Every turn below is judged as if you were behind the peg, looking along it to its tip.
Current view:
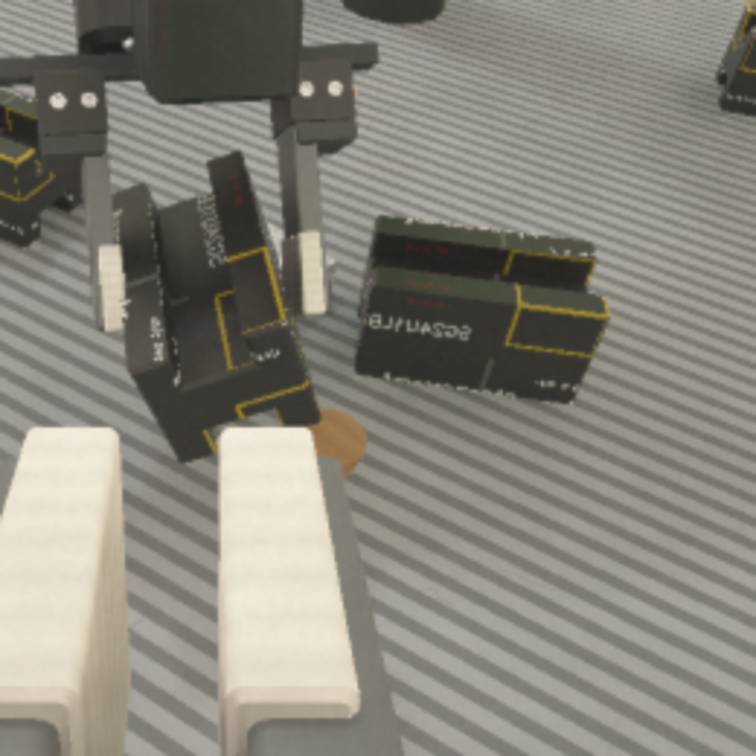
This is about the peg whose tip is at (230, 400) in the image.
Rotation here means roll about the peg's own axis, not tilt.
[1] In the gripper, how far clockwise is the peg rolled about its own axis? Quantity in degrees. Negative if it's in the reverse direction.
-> 20
